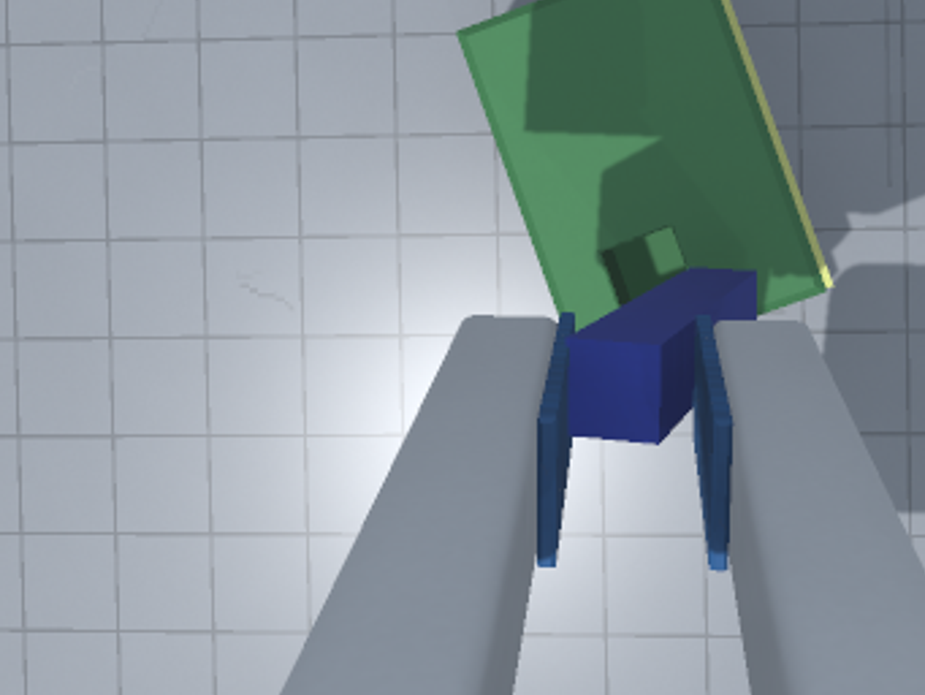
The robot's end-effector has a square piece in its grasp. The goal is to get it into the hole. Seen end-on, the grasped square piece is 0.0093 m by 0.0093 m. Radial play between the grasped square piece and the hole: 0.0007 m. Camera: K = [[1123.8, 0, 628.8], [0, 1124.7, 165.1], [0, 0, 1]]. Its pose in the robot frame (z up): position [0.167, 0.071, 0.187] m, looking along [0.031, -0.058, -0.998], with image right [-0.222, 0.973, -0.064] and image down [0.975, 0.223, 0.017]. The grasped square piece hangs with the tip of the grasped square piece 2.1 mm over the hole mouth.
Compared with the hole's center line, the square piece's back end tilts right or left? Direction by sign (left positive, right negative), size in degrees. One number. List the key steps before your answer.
Leading end at [723, 302]
50 mm back along its center line: [620, 383]
If it were straight, that would be at [733, 376]
The difference has a component of 113.5 px left
At about 10.52 px/mm, that's 113.5 / 10.52 = 10.8 mm
Its back end leans asin(10.8 / 50) = 12° that way, so its leading end points right
Answer: +12
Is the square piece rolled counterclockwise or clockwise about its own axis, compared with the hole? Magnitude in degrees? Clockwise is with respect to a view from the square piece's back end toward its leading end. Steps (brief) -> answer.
Across its leading end, its midline runs from [722, 335] to [723, 269]
Matched to the hole, that would run from [734, 334] to [711, 270]
So it's rolled about 21° clockwise
Answer: Clockwise, 21°
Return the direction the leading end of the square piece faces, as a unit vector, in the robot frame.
[-0.07, 0.21, -0.98]
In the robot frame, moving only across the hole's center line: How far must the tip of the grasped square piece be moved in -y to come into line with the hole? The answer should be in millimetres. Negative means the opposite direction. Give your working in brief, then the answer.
Move right ≈ -10.5 mm, along [-0.22, 0.97, 0.00]
Move down in the image ≈ -3.5 mm, along [0.97, 0.22, 0.00]
y: -10.5 × 0.97 + -3.5 × 0.22 = -11.0 mm
Answer: +11.0
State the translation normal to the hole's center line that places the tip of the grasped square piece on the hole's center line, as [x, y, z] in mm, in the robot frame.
[-1.1, -11.0, 0.0]
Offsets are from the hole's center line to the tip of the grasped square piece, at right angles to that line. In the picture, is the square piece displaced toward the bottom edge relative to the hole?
Yes
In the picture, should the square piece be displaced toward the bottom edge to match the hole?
No
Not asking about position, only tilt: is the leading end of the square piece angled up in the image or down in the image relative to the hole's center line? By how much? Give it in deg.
Up, 1°
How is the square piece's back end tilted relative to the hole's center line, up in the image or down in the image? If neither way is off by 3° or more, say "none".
none
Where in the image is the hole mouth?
[648, 275]
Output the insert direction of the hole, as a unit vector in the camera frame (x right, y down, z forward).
[0.06, -0.02, 1.00]
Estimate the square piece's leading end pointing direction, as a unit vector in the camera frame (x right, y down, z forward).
[0.28, -0.04, 0.96]
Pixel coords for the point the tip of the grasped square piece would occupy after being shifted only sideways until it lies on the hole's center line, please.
[647, 276]
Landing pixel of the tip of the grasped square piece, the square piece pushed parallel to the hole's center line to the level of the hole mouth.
[722, 300]
